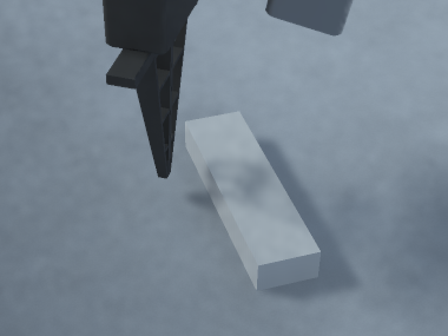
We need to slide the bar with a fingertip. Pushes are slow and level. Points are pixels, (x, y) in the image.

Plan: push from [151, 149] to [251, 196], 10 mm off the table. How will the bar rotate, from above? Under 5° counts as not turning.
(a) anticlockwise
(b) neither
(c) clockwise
c
